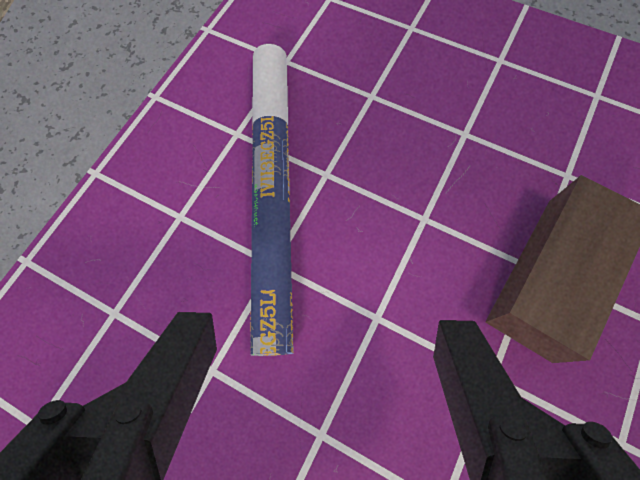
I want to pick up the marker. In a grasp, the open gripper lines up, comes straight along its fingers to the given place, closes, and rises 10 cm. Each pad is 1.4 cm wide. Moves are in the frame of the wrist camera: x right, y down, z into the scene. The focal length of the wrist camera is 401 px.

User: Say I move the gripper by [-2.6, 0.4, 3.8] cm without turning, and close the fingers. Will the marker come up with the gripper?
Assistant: Yes

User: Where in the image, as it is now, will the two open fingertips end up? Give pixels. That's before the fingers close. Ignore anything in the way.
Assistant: [171, 318] and [335, 323]

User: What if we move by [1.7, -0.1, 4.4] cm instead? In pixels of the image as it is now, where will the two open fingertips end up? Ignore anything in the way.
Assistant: [287, 303] and [447, 308]
